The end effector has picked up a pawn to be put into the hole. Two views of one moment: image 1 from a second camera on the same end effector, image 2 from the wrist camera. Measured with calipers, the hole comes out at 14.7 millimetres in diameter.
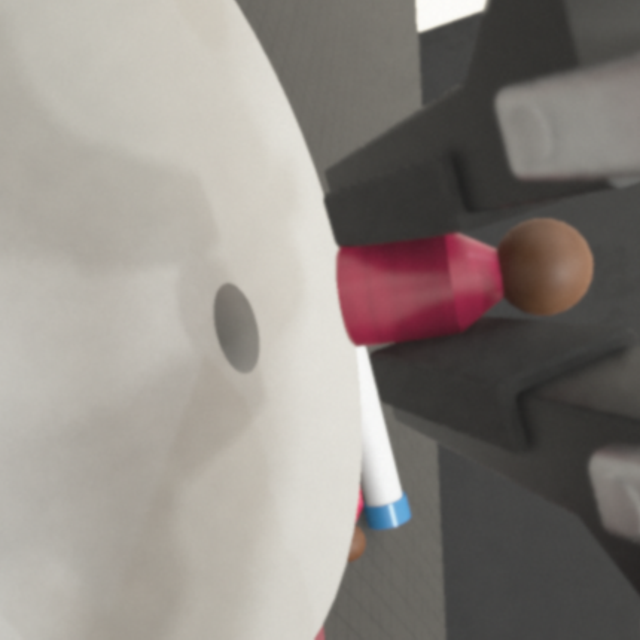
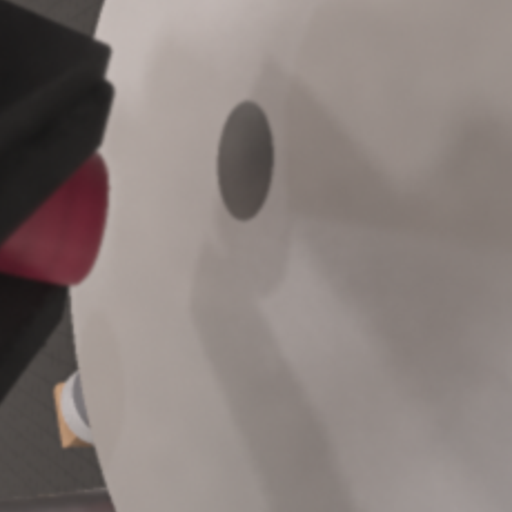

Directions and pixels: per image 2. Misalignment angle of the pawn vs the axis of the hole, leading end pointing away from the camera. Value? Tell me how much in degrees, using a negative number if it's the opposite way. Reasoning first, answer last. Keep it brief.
If it were straight, the pawn would be seen about 72° from end-on
It's seen about 74° from end-on
Its back end leans 74 - 72 = 2° away from the camera, so its leading end points toward the camera
Answer: -2
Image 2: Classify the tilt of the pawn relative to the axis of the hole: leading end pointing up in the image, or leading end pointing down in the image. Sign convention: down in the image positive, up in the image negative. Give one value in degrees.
9
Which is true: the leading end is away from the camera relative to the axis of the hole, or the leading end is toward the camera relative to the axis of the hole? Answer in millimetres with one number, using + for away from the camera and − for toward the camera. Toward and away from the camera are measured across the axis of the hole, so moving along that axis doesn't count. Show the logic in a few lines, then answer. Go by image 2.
Image 2: leading end at (87, 219), hole at (243, 160)
Image 1: leading end at (346, 296), hole at (237, 328)
Let g be the gap along the axis, d the offset away from image 2's camera, and s the offset downward in image 2
s ≈ 7.6 mm
In image 2 it looks 15.8 mm out along the axis: 0.88 g + 0.47 d - 0.02 s = 15.8
In image 1 it looks -0.6 mm across the axis (down is positive): -0.64 d - 0.77 s = -0.6
Solving: g = 22.5 mm, d = -8.2 mm
Answer: -8.2
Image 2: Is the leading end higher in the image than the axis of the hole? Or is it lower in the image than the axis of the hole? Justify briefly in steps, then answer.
Leading end at (87, 219), hole at (243, 160)
Gap along the axis ≈ 22.2 mm
Pushed straight in, it lands at (275, 226)
Its miss has a component of 64.5 px down in the image
Scale that way ≈ 8.52 px/mm
Offset = 64.5 / 8.52 = 7.6 mm
Answer: lower
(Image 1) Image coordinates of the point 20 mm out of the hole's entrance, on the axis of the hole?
(355, 299)
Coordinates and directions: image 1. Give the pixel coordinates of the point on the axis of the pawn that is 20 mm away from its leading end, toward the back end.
(496, 273)
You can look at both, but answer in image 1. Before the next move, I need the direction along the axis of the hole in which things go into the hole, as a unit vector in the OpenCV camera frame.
[-0.93, 0.23, 0.27]
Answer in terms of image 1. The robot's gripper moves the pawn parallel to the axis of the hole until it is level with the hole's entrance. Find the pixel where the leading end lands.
(202, 332)
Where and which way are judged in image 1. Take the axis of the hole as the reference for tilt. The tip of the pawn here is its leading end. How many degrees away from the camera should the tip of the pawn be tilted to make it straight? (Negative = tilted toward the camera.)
7°
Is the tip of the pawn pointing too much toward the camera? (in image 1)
Yes
